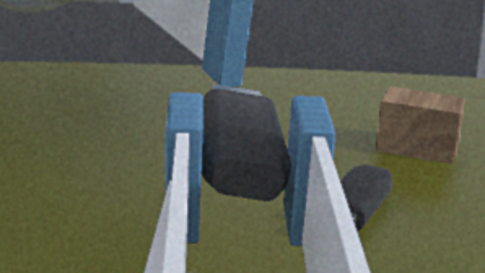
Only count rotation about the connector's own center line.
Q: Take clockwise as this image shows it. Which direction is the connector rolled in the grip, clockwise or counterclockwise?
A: Clockwise
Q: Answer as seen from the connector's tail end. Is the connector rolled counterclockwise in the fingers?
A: No
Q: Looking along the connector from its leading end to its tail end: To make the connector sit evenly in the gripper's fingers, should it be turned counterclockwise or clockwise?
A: Clockwise
